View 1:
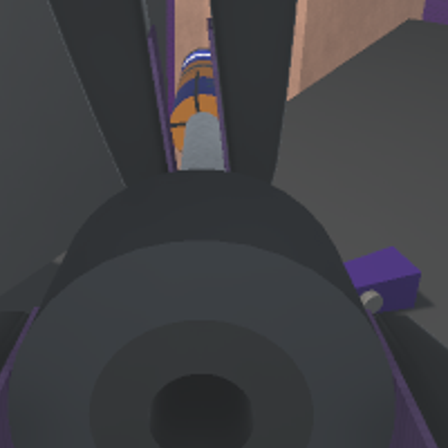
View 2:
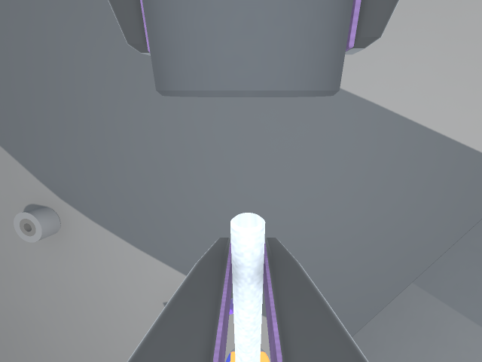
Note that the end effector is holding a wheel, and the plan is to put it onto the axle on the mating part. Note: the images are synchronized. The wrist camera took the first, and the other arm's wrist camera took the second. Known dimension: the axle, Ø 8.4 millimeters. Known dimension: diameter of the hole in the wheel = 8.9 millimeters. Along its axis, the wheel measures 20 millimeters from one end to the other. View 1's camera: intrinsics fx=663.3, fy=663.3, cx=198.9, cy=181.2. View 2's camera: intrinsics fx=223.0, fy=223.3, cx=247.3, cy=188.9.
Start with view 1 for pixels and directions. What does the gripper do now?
It's lined up and straight, so guide it straight on.
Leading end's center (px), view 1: [202, 304]
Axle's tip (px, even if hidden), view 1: [202, 217]
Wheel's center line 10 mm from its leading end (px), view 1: [201, 354]
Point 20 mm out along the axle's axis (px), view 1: [202, 275]
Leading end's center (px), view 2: [247, 94]
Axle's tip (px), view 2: [247, 219]
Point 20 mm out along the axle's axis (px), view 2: [247, 134]
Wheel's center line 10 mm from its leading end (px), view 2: [247, 31]
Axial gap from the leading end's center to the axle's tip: 27 mm
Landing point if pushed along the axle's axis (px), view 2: [247, 219]
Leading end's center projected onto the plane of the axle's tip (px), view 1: [202, 217]
